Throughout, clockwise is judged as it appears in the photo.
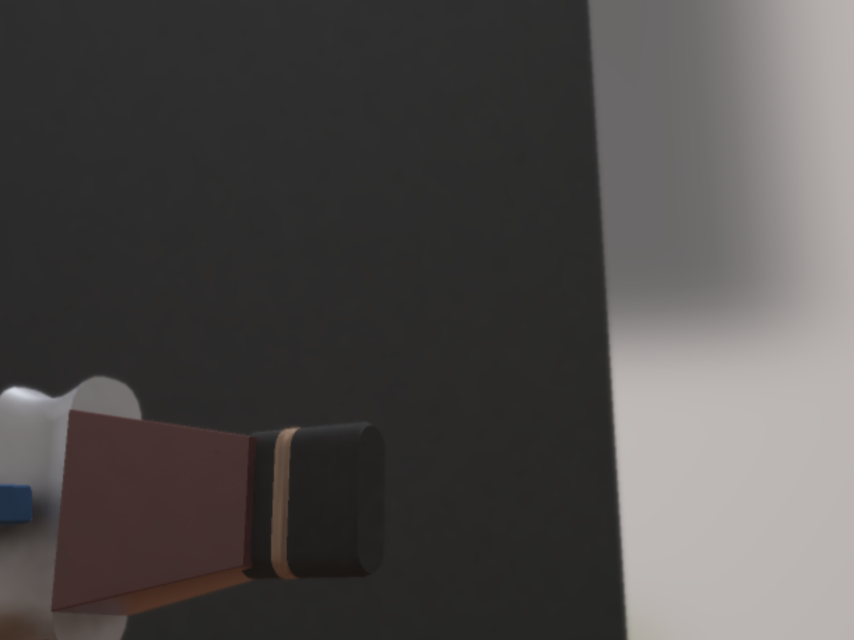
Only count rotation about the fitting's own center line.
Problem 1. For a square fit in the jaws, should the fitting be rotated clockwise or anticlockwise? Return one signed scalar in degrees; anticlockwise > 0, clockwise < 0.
4.9
